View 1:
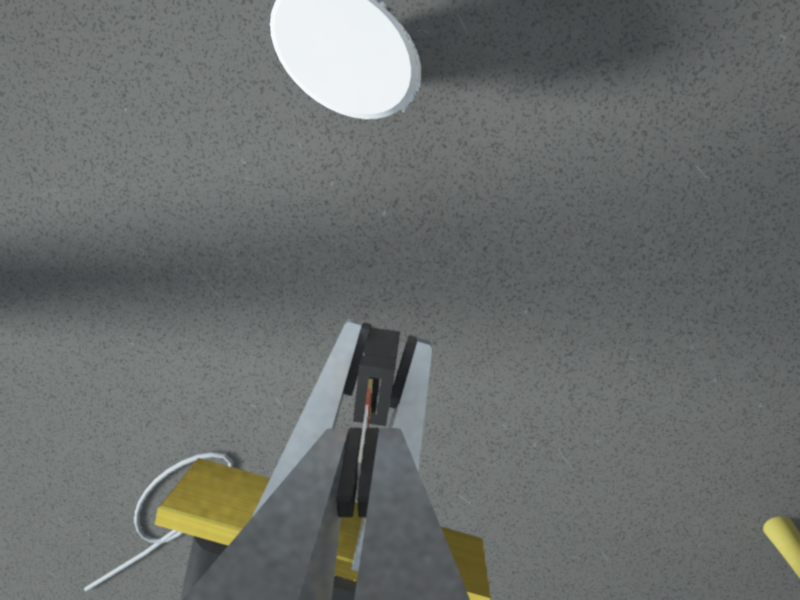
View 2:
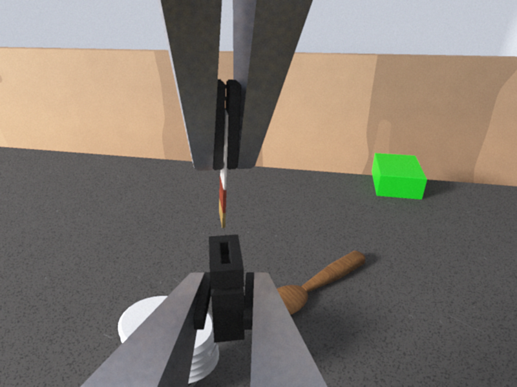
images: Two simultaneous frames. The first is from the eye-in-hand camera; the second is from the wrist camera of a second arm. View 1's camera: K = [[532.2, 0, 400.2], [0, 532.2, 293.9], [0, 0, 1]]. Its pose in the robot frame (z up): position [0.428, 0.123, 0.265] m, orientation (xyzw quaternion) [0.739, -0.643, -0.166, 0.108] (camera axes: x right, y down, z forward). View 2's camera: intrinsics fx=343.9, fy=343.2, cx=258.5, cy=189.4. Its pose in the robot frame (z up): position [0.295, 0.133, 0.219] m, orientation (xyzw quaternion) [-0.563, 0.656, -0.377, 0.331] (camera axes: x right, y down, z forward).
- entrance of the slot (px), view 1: [372, 396]
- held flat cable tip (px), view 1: [369, 394]
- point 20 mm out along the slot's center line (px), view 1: [360, 449]
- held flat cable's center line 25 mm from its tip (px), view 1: [359, 473]
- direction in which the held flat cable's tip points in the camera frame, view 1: [0.01, -0.35, 0.94]
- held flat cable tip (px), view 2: [222, 219]
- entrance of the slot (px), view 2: [225, 251]
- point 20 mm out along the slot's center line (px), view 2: [222, 175]
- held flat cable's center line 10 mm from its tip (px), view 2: [223, 182]
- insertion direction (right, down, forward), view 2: [-0.01, 0.90, 0.43]
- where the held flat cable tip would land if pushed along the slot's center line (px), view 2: [222, 242]
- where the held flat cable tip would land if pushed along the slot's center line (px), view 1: [373, 379]
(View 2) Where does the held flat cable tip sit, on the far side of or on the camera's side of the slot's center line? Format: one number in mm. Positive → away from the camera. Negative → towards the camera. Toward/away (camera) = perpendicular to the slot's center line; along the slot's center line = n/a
4.1
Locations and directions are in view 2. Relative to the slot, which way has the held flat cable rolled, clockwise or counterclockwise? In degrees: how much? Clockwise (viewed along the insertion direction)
counterclockwise, 3.2°
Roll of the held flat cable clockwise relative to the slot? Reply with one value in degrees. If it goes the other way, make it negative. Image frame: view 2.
-3.2
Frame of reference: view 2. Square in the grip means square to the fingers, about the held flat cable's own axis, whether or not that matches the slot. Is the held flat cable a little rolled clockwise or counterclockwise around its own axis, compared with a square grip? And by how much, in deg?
clockwise, 4.3°
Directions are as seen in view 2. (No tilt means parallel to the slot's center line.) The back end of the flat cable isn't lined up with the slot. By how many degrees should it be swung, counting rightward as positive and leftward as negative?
-3.3°
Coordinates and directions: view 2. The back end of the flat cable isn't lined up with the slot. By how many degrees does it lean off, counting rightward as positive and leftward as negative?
+3.3°
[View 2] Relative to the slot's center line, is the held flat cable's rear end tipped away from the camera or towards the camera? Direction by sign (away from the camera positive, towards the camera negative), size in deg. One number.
-1.5
